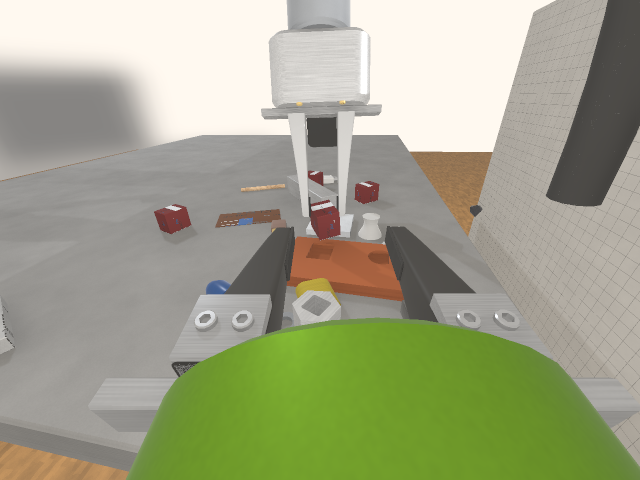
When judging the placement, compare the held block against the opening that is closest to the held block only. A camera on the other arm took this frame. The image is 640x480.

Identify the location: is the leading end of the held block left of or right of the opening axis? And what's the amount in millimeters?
right, 4.9 mm

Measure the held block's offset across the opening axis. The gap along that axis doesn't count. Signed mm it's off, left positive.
-4.9 mm

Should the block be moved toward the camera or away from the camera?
toward the camera

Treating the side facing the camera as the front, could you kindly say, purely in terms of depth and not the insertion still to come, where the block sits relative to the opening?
Behind it

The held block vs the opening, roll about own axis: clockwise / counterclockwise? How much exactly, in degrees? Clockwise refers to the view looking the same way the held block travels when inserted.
counterclockwise, 31 degrees

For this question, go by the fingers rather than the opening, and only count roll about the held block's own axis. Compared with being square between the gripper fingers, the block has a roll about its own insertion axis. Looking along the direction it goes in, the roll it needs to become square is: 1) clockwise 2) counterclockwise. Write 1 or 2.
1

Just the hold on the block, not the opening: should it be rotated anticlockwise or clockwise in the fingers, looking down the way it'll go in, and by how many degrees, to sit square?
Clockwise, 19°

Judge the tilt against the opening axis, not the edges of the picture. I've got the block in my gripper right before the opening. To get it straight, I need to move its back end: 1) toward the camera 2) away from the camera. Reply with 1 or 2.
2

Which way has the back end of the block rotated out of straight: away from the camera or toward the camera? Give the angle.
Toward the camera, 7°
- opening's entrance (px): [320, 250]
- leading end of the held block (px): [325, 230]
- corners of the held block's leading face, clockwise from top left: [311, 226], [330, 221], [340, 235], [320, 240]
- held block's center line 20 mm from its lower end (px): [323, 212]
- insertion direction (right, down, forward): [0.02, 0.87, 0.48]
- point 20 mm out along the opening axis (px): [320, 231]
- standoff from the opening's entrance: 11.8 mm
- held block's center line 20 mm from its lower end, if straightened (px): [325, 211]
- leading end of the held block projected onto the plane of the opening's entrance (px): [325, 241]
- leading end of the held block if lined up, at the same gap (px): [320, 239]
